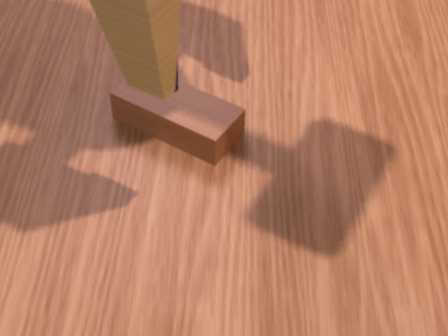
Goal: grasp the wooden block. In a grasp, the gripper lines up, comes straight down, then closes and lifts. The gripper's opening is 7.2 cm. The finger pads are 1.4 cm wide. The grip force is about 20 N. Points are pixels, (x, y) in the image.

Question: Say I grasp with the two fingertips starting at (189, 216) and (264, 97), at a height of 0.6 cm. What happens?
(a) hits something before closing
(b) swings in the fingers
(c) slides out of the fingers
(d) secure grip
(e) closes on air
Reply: c
